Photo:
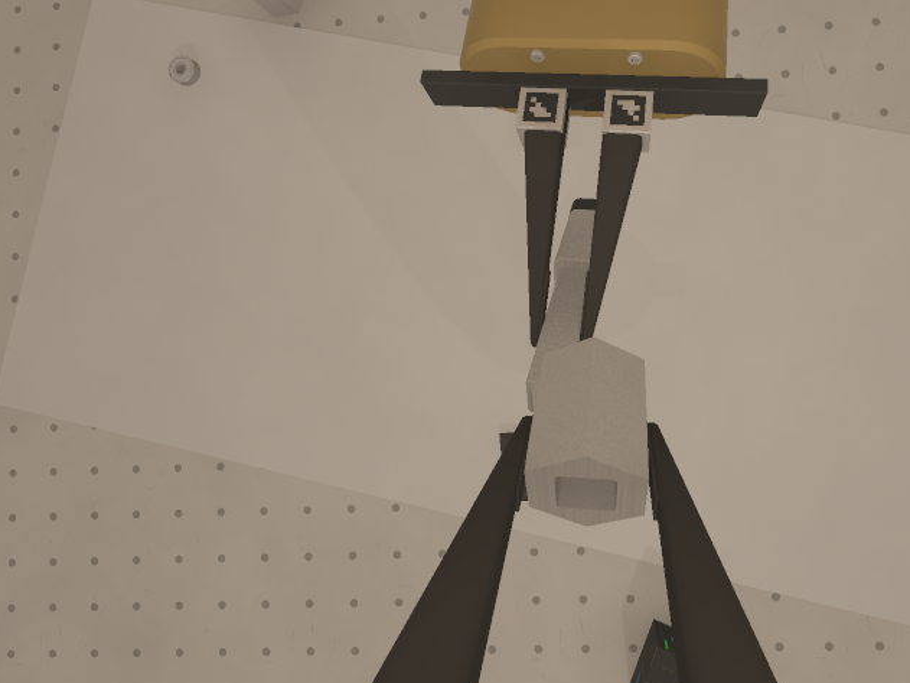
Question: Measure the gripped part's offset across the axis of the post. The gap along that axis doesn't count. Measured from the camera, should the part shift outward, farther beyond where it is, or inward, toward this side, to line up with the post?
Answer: Outward
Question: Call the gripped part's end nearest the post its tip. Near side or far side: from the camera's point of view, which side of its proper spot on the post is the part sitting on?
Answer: Near side
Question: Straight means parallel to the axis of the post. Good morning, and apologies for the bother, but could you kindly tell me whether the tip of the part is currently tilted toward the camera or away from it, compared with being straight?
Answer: Toward
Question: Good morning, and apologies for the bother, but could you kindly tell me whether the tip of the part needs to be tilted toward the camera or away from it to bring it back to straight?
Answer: Away
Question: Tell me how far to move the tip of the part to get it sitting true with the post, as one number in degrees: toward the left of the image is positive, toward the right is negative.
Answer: -4°
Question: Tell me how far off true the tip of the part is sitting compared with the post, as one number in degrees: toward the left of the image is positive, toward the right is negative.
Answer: 4°
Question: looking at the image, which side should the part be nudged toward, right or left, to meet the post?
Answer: left
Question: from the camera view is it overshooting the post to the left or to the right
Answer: to the right
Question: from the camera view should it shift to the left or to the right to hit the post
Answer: to the left
